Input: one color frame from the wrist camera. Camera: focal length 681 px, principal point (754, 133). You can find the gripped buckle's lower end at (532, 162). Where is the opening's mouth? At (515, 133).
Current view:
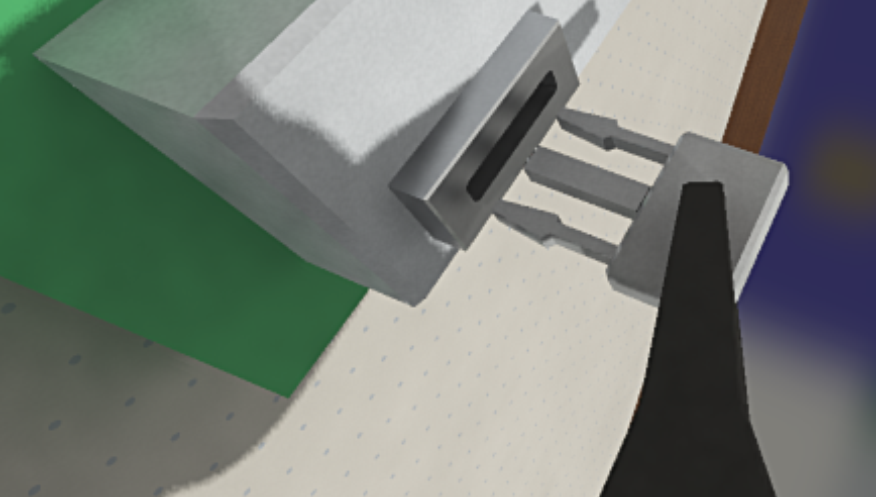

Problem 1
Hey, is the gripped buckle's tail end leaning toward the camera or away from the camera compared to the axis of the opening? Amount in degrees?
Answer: Toward, 2°
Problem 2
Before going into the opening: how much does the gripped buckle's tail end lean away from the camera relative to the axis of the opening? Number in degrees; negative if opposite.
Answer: -2
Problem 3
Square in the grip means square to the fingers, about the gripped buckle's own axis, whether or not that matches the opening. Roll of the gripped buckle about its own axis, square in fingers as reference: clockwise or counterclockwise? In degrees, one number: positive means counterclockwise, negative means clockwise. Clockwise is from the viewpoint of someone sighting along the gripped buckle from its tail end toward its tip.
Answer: 0
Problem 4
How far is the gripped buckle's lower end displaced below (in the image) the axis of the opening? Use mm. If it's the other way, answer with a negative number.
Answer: 3.6
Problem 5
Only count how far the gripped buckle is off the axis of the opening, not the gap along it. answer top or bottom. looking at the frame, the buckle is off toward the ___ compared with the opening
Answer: bottom
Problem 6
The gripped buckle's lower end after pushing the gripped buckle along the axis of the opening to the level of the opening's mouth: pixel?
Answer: (511, 154)
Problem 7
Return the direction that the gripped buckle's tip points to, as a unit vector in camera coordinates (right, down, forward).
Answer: [-0.92, -0.31, 0.23]
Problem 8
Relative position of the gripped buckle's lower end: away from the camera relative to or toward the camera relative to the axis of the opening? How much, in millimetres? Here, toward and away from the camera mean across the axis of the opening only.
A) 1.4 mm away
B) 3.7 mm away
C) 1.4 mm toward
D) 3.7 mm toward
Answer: A
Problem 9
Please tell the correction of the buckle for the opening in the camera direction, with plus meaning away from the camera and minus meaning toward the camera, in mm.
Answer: -1.4 mm
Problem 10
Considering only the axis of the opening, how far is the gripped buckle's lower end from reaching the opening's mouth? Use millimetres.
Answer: 4.2 mm
